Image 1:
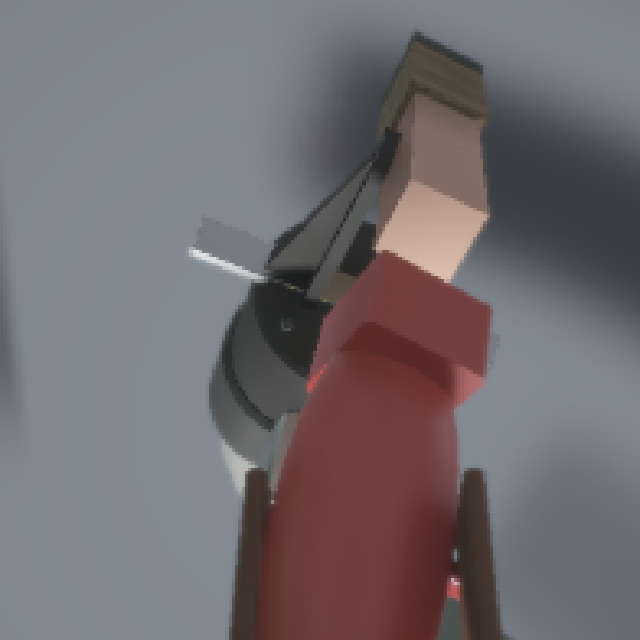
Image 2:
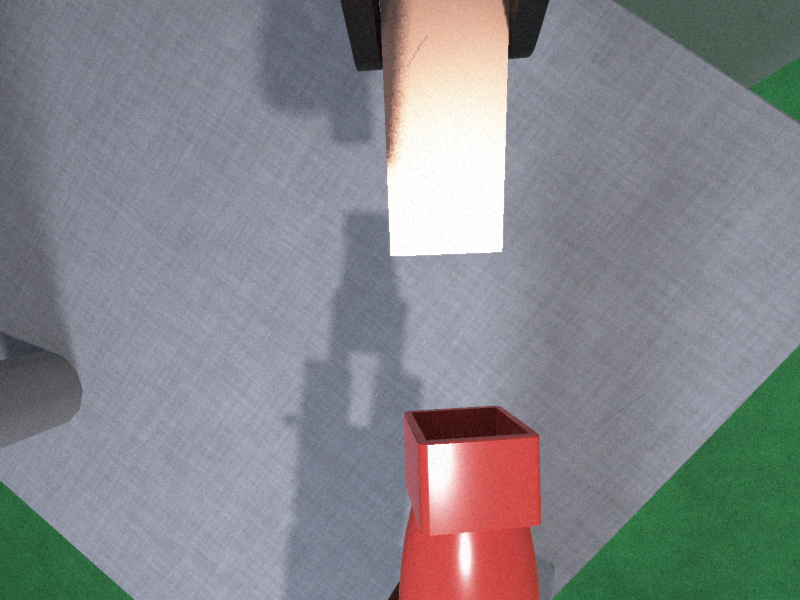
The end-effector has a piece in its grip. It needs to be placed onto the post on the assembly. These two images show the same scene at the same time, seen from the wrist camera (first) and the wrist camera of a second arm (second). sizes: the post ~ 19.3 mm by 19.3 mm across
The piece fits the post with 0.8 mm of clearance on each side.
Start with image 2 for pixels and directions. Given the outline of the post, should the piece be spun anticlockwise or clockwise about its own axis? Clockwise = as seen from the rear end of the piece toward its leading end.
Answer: anticlockwise
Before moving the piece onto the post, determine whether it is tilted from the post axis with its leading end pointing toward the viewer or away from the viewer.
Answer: away
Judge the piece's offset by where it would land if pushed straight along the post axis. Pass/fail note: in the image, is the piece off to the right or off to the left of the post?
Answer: Off to the right
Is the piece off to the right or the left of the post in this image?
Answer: The right
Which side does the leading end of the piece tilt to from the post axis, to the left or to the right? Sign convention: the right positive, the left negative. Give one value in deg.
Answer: -1.4
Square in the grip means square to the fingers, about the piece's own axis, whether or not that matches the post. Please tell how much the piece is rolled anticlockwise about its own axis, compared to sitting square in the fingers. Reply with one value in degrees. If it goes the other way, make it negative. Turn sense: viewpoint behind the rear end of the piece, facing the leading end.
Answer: -29.4
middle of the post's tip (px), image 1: (430, 233)
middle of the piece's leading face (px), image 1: (406, 315)
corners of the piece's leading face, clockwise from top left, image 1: (383, 246), (496, 308), (425, 374), (321, 321)
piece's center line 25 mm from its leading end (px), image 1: (386, 417)
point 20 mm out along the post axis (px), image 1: (429, 276)
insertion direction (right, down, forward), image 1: [0.06, -0.62, 0.78]
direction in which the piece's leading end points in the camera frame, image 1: [0.17, -0.79, 0.59]
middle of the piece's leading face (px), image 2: (465, 421)
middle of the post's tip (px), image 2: (440, 244)
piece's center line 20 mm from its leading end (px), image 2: (467, 512)
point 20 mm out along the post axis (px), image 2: (441, 340)
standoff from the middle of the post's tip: 39.5 mm
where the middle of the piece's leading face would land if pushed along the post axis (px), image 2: (466, 243)
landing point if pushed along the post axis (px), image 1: (410, 223)
